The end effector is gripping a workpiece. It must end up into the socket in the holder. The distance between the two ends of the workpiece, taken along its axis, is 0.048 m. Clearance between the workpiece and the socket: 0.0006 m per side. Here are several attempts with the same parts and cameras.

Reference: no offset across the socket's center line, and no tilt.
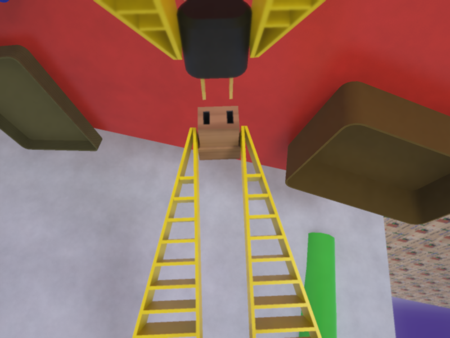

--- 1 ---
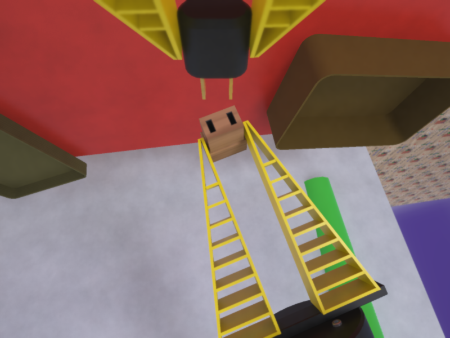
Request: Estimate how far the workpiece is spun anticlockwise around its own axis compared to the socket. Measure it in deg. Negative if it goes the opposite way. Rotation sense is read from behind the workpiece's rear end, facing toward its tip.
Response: -22

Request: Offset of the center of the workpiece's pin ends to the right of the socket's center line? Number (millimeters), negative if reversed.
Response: 0.1

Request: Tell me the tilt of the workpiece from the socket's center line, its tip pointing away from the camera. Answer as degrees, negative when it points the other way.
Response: -5

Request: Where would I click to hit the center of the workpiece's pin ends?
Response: (217, 94)

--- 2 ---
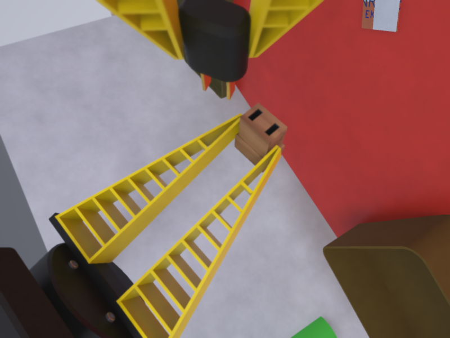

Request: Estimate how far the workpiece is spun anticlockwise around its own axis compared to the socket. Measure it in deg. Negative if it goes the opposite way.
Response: 23

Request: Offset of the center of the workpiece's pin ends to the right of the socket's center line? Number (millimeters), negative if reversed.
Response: -24.2

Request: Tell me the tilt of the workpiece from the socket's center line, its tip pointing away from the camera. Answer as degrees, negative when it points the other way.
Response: 4

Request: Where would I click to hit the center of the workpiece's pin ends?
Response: (218, 90)

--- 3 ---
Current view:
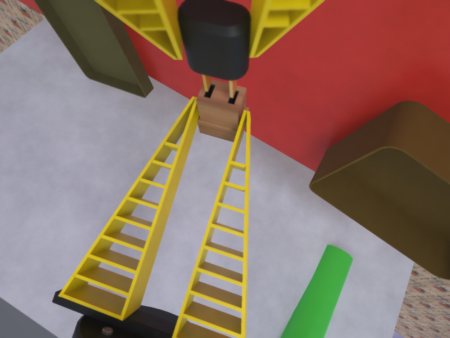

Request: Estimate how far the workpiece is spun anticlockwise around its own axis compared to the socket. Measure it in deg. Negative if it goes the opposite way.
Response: 1

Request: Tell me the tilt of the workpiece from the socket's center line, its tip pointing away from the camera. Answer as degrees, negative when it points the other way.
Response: 1

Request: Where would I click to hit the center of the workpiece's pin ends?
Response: (220, 89)

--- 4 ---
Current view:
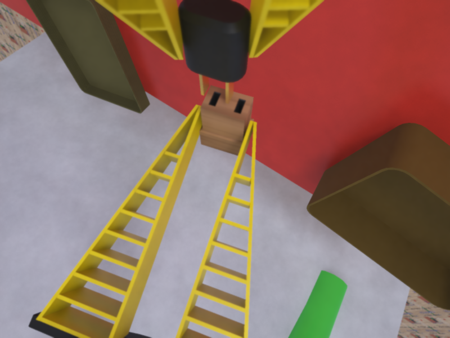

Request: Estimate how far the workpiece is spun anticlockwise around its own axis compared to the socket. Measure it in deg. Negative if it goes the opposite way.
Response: -3

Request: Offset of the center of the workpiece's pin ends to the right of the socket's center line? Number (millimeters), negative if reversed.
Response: -4.8

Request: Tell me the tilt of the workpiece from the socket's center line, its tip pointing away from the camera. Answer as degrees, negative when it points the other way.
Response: 0

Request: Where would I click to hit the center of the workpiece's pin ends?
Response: (217, 94)

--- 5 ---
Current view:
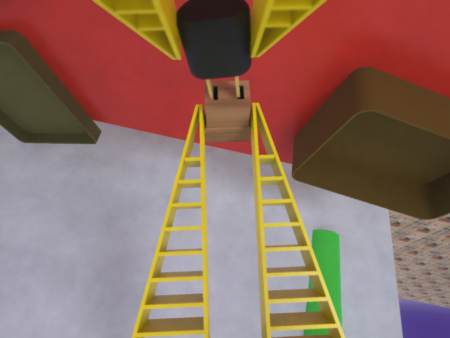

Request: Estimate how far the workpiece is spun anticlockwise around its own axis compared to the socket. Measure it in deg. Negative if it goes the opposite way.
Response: 0

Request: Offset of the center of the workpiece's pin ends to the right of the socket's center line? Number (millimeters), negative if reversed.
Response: -1.1

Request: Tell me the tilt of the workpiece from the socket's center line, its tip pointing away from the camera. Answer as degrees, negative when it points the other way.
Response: 1

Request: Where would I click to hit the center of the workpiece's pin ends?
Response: (225, 93)

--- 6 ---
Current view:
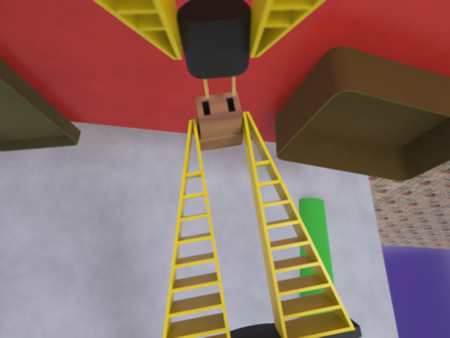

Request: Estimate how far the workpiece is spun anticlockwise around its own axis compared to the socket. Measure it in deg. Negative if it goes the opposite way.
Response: -5

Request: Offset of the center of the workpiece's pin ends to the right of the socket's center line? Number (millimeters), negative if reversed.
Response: 0.9

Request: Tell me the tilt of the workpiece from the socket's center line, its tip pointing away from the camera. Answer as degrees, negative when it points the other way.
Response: -3

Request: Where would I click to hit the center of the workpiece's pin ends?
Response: (220, 92)
